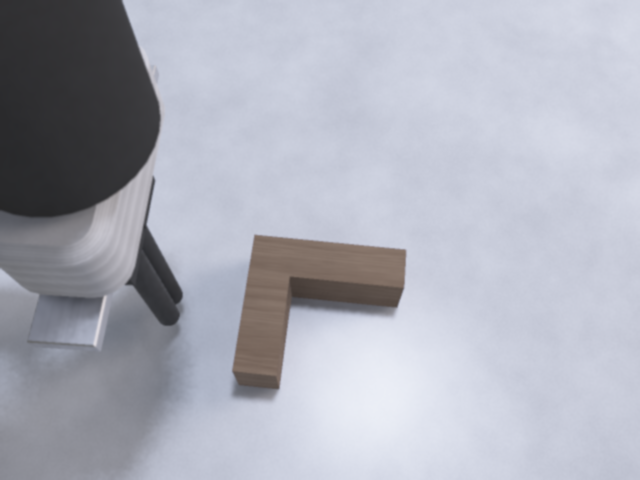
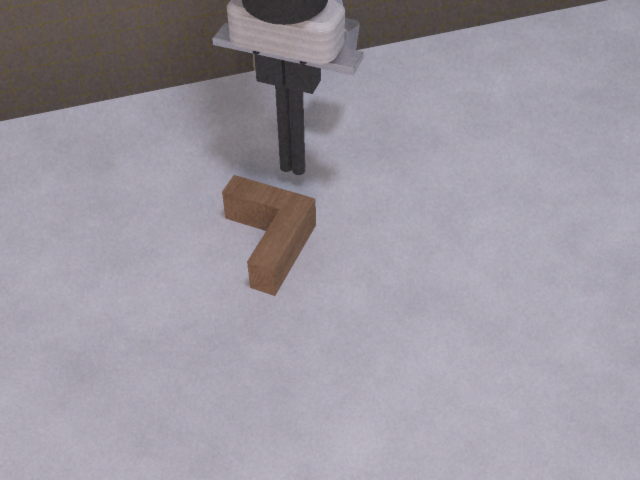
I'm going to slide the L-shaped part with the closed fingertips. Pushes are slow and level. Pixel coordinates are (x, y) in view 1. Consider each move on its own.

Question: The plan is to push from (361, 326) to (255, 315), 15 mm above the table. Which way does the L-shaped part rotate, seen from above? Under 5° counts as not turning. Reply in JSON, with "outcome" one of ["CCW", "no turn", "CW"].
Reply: {"outcome": "CW"}

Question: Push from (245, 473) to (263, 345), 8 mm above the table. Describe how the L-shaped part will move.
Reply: It slides, and turns clockwise by about 10° (seen from above).

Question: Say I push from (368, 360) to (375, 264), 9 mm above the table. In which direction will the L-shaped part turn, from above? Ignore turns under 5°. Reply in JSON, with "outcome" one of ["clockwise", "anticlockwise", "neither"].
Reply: {"outcome": "anticlockwise"}

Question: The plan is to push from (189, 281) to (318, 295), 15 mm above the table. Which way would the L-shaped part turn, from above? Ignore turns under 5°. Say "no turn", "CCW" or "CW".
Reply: no turn

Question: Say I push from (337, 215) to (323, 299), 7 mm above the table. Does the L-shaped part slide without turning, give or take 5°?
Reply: No

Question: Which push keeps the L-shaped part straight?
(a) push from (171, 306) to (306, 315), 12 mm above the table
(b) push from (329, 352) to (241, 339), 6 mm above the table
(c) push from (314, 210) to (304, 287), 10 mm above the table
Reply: (c)

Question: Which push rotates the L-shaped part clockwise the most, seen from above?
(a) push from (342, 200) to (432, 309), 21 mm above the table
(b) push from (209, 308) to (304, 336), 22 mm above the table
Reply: (a)

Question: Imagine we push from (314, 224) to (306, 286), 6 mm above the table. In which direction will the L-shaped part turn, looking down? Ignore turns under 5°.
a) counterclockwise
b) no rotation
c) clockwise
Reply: b

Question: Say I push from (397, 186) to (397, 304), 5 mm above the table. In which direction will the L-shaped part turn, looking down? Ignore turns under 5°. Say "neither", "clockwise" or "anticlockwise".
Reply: clockwise
